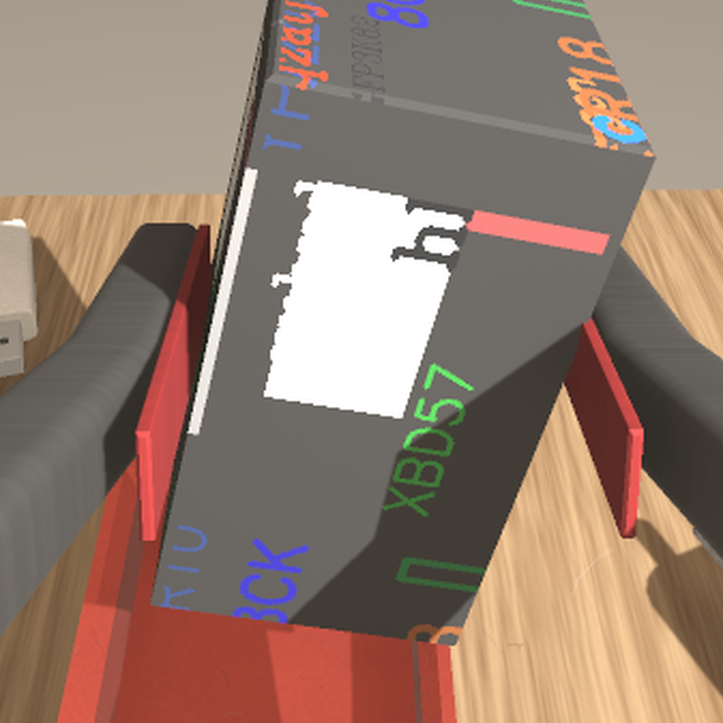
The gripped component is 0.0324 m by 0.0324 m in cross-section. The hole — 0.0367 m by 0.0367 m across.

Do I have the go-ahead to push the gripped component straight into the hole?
No. Swing the gripped component's back end 12° to the left, pivoting on its bottom. Move the gripped component 5 mm to the left. Then slide it straight in.
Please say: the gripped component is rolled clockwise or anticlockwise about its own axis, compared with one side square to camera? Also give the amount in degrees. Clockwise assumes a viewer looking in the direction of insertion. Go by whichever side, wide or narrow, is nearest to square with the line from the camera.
anticlockwise, 12°
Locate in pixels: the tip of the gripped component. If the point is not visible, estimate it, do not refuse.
[307, 506]
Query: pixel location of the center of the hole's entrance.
[265, 598]
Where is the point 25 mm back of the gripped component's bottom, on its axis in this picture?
[355, 343]
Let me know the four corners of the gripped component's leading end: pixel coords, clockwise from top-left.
[189, 390], [427, 428], [448, 644], [155, 604]
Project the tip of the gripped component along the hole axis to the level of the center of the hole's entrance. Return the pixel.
[308, 586]
